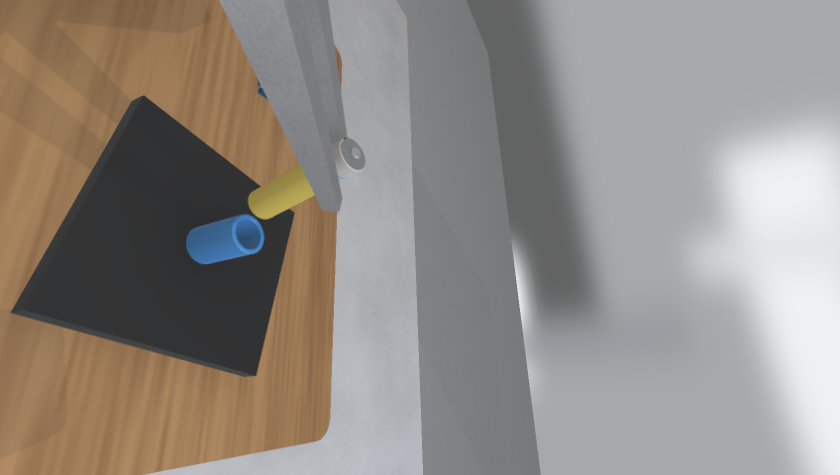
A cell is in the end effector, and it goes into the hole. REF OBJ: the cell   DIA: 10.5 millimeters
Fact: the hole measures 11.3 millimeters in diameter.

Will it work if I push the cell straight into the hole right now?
No. Tilt the cell's back end 8° down in the image and 8° away from the camera, pivoting on its tip. Shift the cell 8.6 mm down in the image and 2.9 mm away from the camera. Then slide it straight in.
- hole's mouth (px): (249, 233)
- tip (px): (261, 205)
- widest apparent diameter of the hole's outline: 31 px
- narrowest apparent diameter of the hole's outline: 23 px
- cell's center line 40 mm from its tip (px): (343, 159)
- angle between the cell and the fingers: 54°
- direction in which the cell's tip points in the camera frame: [-0.81, 0.29, 0.52]
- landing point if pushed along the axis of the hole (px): (235, 212)
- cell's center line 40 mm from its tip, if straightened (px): (361, 176)
